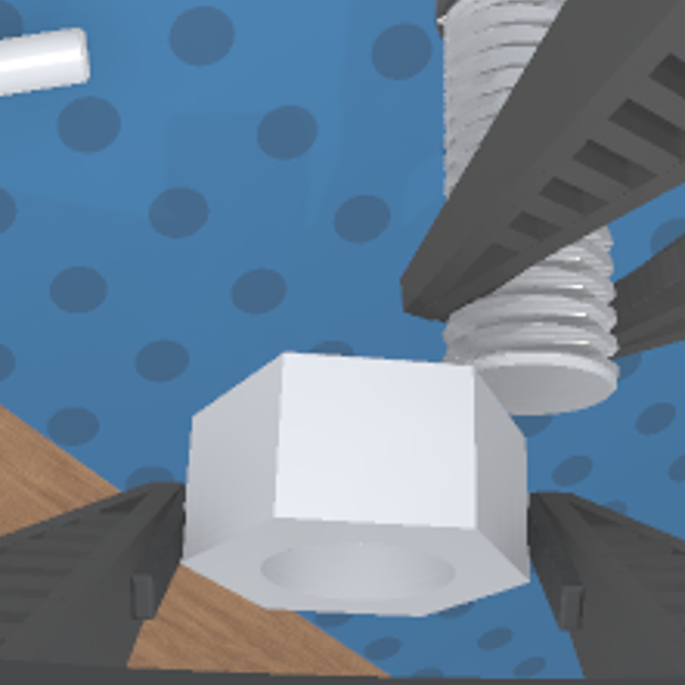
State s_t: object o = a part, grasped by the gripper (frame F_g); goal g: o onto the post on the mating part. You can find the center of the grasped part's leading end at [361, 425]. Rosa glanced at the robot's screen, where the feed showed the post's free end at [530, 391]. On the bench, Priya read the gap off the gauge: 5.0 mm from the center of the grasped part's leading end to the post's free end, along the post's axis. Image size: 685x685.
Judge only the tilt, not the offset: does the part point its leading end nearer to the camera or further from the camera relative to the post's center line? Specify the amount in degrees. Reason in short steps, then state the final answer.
If it were straight, the part would be seen about 74° from end-on
It's seen about 65° from end-on
Its rear end leans 74 - 65 = 9° nearer to the camera, so its leading end points further from the camera
So: Further, 9 deg

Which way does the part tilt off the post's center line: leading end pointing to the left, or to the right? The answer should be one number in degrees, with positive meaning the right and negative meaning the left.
-1

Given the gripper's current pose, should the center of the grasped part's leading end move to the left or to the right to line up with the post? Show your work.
Leading end at [361, 425], post at [530, 391]
Gap along the axis ≈ 5.0 mm
Pushed straight on, it lands at [362, 389]
Its miss has a component of 168.4 px to the left
Scale that way ≈ 7.54 px/mm
Offset = 168.4 / 7.54 = 22.3 mm
So: Right

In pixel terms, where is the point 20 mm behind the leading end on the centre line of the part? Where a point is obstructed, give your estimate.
[357, 570]

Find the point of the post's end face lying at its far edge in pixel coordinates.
[525, 414]

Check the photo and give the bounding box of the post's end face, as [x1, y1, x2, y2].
[449, 364, 612, 414]

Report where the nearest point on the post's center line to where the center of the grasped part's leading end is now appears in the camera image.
[531, 427]
